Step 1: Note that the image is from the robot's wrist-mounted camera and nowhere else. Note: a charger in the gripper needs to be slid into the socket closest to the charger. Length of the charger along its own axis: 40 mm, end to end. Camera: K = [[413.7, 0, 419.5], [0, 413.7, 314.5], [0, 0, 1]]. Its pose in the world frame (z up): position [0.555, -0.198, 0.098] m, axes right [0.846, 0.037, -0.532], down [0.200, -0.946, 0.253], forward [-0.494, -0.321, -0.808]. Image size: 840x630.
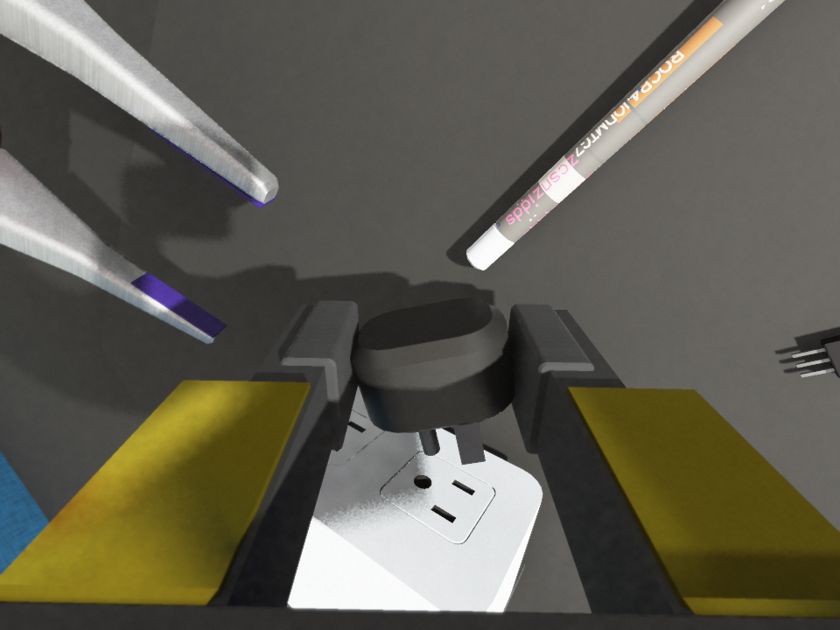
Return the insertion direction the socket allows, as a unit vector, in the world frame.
[-0.12, -0.99, 0.00]
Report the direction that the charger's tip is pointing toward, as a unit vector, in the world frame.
[0.14, -0.96, -0.23]
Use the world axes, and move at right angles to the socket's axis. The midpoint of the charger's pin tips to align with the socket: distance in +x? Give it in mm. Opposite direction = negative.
-2.4
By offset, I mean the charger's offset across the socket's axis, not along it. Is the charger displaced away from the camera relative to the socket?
No
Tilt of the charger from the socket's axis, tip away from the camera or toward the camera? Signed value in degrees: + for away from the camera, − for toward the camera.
7
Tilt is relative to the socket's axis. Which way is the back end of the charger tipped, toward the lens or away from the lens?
Toward the lens
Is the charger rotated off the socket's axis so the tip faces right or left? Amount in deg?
right, 19°
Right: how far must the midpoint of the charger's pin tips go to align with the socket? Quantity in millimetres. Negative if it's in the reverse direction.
-1.3
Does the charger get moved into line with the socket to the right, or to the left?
left
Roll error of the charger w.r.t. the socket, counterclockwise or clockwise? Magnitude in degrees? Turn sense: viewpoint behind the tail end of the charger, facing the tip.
counterclockwise, 32°
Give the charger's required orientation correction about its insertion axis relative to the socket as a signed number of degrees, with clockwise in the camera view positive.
32°
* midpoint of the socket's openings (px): (439, 491)
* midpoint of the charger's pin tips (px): (452, 447)
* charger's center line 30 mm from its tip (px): (432, 356)
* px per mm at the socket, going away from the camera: 2.5
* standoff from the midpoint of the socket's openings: 19.7 mm
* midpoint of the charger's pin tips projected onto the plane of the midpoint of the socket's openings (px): (441, 500)
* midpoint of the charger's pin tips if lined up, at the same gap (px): (449, 439)
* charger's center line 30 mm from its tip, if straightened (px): (473, 352)
